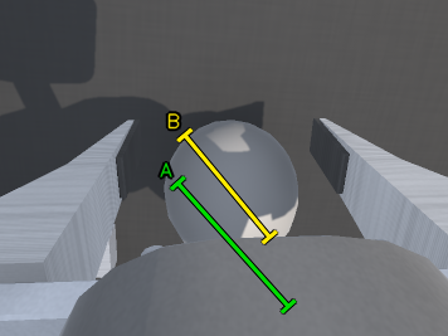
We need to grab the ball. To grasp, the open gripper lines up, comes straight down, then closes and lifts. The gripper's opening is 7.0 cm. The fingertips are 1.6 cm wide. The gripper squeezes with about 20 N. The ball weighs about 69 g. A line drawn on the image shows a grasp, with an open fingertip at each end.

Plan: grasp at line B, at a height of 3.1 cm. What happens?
It's held firmly, and lifts cleanly.
